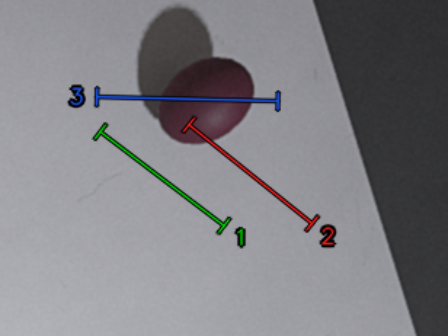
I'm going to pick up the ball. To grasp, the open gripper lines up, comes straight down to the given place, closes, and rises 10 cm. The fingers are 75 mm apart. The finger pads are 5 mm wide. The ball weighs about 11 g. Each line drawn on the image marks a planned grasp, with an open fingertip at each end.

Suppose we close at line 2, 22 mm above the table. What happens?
A finger hits the ball on the way in.
